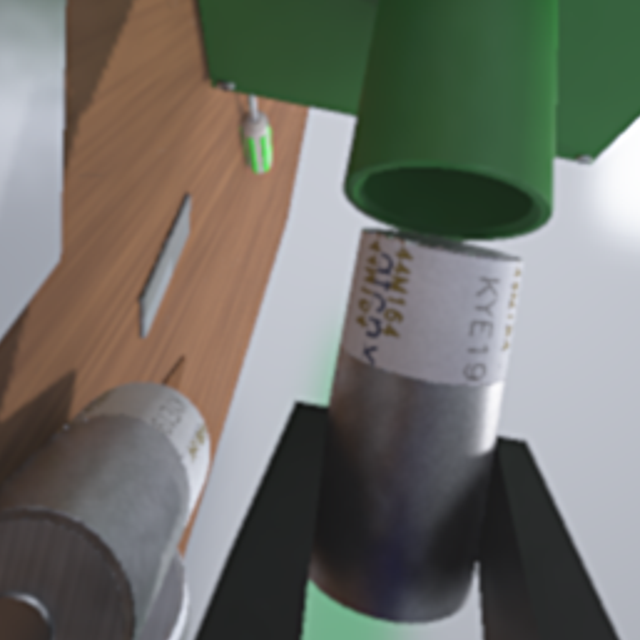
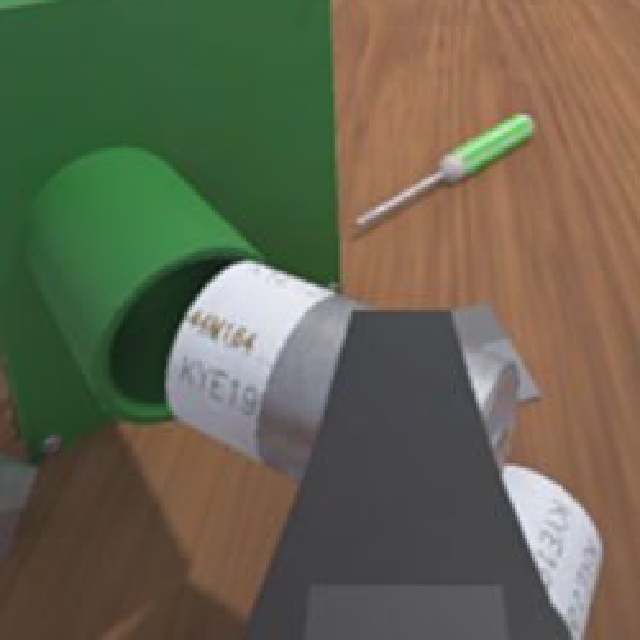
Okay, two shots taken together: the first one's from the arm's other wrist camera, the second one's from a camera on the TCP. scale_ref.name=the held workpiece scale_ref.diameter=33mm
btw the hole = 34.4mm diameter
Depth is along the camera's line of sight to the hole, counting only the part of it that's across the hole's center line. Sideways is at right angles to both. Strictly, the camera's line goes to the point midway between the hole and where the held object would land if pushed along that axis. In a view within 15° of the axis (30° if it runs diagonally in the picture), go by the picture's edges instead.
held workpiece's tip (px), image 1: (441, 242)
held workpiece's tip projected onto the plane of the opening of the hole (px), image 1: (444, 213)
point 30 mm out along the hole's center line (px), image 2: (262, 427)
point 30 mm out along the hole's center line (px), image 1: (428, 364)
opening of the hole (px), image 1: (445, 206)
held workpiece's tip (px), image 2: (223, 339)
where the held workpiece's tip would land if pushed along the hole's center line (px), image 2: (210, 323)
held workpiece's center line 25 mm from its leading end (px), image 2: (320, 382)
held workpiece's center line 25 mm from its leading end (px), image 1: (419, 370)
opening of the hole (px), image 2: (193, 335)
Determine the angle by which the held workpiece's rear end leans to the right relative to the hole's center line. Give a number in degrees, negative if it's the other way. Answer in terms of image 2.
21
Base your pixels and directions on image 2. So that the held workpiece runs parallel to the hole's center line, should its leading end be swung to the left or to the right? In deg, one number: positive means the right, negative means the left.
21
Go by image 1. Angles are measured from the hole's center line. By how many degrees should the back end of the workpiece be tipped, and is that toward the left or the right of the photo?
4°, toward the right.
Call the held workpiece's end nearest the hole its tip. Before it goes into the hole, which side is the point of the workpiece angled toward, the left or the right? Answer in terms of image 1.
It's angled toward the right.
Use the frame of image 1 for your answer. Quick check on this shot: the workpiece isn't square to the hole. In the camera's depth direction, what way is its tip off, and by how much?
Toward the camera, 22°
